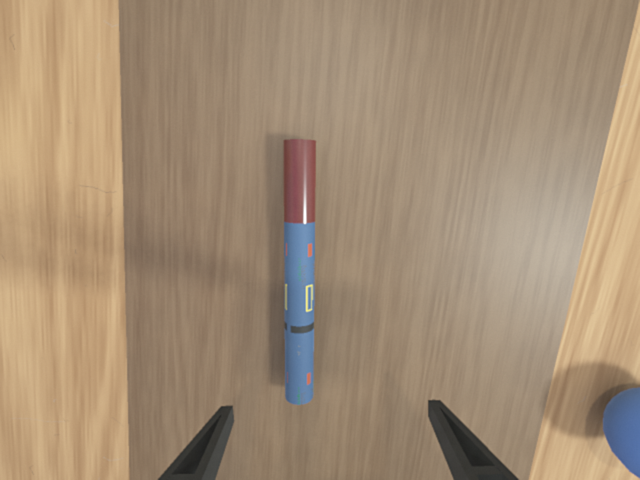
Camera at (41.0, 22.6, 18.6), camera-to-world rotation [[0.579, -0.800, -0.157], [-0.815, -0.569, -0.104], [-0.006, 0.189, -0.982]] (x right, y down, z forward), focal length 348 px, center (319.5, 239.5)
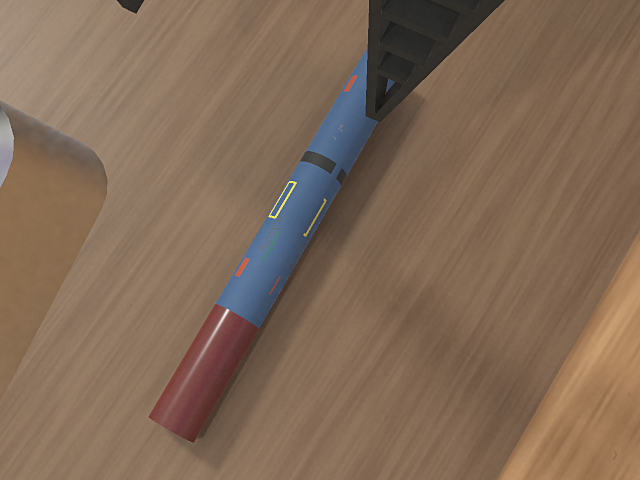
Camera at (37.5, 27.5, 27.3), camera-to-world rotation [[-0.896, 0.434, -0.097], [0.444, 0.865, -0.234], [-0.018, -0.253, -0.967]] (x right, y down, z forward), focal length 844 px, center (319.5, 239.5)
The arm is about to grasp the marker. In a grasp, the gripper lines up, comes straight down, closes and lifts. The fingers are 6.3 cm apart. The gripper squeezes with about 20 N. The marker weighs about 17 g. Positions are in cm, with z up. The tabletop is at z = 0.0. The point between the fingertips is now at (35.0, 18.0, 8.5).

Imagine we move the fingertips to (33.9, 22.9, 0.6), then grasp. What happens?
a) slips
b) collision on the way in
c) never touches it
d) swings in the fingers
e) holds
b

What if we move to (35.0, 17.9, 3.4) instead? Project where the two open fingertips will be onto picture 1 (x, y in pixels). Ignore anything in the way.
(263, 340) and (397, 336)

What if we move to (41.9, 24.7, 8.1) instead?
(173, 108) and (392, 99)

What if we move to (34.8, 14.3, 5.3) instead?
(323, 410) and (471, 406)

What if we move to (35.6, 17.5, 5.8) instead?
(269, 363) and (427, 358)

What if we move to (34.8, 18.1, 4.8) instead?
(253, 356) and (399, 352)

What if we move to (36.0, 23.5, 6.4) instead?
(138, 275) and (311, 269)

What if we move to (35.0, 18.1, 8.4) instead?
(233, 409) and (425, 404)

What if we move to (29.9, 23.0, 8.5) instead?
(26, 446) and (214, 441)
